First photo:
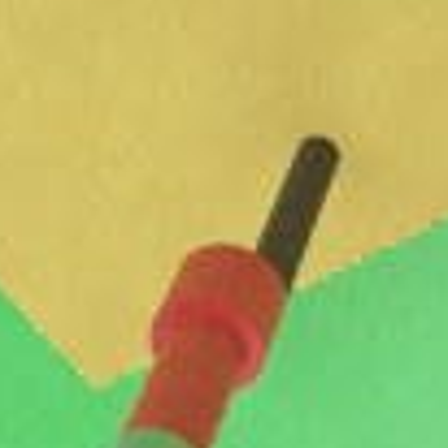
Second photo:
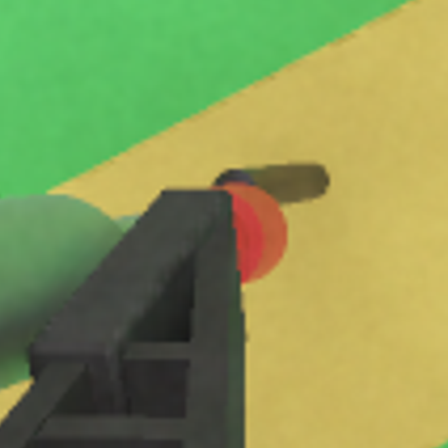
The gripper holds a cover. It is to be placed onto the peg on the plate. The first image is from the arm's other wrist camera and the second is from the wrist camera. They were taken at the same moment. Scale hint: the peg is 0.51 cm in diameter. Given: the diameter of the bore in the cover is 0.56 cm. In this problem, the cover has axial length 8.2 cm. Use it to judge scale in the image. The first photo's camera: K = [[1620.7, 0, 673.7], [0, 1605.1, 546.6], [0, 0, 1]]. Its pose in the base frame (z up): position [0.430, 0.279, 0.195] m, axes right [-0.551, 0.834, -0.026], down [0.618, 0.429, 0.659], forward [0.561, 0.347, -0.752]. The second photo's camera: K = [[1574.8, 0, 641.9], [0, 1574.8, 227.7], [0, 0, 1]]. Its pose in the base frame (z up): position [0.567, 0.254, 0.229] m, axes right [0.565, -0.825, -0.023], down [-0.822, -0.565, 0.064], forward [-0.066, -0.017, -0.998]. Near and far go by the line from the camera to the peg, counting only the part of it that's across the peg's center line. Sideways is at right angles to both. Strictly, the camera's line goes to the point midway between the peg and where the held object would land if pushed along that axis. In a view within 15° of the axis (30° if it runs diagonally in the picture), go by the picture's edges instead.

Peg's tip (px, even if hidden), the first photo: (249, 326)
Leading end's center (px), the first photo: (232, 289)
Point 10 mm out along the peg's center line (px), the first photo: (226, 382)
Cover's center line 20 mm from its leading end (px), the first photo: (182, 405)
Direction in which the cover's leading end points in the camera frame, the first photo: [0.03, -0.66, 0.75]
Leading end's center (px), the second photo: (239, 233)
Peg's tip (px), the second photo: (231, 192)
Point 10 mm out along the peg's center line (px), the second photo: (204, 196)
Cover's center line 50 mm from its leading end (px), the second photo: (63, 276)
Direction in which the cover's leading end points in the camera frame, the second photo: [0.02, -0.06, 1.00]
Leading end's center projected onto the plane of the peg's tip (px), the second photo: (239, 233)
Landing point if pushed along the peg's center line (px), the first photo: (232, 288)
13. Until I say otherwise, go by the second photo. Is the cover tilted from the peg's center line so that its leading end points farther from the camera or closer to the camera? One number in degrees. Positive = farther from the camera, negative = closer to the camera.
0
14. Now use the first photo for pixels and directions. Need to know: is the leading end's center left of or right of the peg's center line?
Left
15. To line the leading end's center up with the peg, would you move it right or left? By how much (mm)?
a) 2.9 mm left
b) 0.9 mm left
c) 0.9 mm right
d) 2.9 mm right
d
